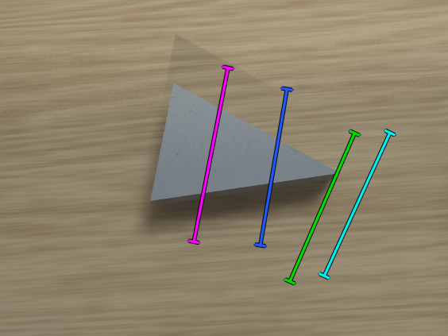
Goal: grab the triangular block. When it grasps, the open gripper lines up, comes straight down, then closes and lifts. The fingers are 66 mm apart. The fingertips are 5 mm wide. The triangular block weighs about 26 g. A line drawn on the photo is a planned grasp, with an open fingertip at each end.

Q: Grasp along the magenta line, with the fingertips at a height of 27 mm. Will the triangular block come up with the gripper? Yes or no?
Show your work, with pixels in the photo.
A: Open fingertips: [193, 241] and [228, 67]
Way in: clear.
Between the pads: nothing. They close 9 mm short of it.
Answer: No
